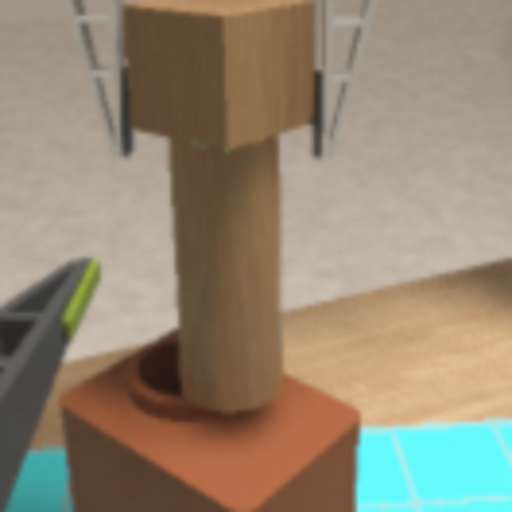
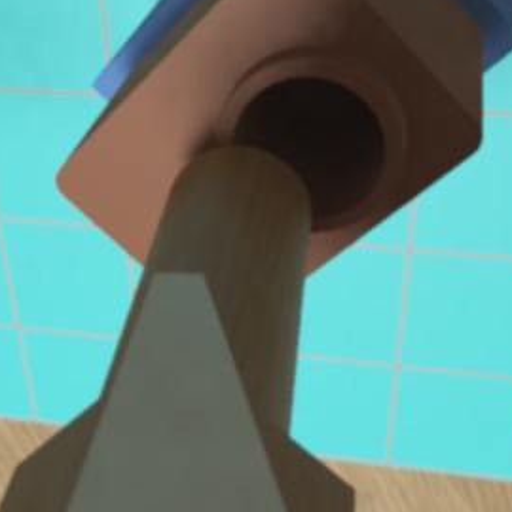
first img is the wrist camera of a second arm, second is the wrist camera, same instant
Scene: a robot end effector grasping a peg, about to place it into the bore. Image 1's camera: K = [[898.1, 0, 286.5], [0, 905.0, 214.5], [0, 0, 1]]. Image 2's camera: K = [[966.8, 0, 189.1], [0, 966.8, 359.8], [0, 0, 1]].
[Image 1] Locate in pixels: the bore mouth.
[186, 366]

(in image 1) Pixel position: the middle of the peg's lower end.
[232, 384]

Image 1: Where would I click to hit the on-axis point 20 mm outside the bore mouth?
[184, 311]

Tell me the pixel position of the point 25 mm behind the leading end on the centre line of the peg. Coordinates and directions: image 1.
[229, 308]

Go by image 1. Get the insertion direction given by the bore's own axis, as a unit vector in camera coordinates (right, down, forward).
[-0.01, 0.91, 0.42]

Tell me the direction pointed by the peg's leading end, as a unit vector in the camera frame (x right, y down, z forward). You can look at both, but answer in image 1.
[0.01, 0.94, 0.34]

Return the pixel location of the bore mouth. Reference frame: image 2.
[307, 151]

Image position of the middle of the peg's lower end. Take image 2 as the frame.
[238, 213]

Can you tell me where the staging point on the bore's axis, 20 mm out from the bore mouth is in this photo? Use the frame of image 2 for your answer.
[292, 198]

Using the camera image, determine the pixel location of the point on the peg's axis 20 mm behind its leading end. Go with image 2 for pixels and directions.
[227, 262]

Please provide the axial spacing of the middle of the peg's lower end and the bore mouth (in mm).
2.4

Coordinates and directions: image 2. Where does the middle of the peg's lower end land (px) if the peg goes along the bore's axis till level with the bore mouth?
[240, 207]

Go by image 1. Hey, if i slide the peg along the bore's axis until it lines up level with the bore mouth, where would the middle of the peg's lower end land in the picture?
[232, 390]

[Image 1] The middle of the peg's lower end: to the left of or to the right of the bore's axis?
right

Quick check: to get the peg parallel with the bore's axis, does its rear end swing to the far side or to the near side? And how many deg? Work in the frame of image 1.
5 degrees to the near side

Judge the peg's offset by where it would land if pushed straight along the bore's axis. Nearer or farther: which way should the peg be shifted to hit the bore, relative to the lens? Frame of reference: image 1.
Farther

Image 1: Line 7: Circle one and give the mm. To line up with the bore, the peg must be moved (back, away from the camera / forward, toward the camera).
Back, away from the camera, 13.7 mm

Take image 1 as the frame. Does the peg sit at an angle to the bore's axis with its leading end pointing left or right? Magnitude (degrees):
1 degree right

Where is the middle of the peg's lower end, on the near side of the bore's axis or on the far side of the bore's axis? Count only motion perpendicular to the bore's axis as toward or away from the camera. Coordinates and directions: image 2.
far side

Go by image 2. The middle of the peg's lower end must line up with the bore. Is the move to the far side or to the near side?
near side
